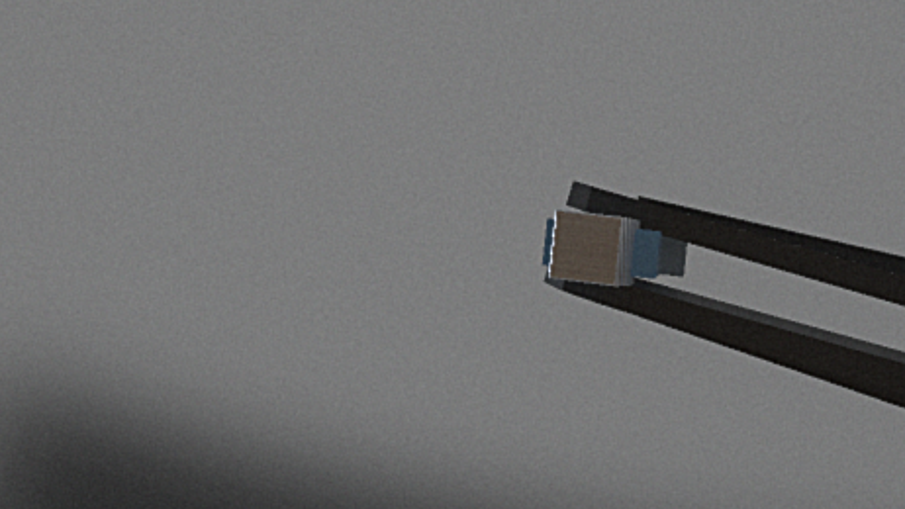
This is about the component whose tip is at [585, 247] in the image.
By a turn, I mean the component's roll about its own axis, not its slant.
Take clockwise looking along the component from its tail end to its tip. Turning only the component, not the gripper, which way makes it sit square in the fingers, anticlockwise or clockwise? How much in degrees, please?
Anticlockwise, 10°

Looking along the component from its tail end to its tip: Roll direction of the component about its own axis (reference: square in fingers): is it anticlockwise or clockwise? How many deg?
Clockwise, 10°
